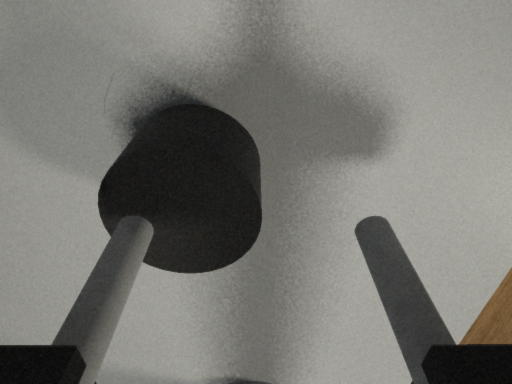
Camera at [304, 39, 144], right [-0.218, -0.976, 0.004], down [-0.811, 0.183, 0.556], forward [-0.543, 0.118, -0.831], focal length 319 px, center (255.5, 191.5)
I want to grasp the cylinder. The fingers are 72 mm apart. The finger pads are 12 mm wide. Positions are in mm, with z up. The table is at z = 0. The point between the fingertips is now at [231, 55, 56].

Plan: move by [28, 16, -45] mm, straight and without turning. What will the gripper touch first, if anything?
The cylinder

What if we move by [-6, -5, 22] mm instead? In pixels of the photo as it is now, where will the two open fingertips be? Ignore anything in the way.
[158, 283] and [389, 283]

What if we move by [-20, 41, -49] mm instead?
[120, 208] and [254, 208]

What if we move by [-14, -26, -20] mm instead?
[235, 211] and [404, 211]

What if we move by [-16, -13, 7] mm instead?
[200, 266] and [398, 266]
